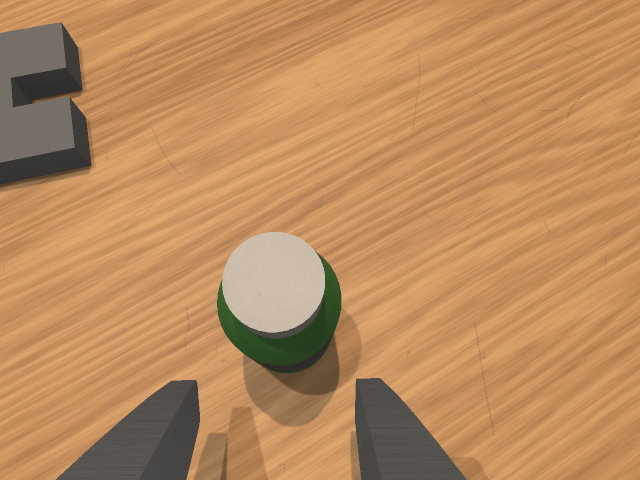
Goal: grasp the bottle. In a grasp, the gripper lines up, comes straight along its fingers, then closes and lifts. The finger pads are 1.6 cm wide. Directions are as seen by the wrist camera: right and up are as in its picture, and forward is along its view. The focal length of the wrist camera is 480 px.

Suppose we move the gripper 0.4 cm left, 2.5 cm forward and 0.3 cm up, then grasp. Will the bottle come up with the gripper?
No

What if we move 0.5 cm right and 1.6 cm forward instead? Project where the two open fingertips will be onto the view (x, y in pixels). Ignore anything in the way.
(224, 384) and (366, 383)

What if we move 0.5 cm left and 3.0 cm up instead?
(183, 305) and (340, 304)

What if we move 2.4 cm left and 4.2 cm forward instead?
(165, 365) and (288, 364)

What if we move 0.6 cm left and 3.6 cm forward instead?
(208, 369) and (334, 368)

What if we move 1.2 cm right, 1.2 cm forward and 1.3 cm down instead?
(241, 426) and (386, 424)
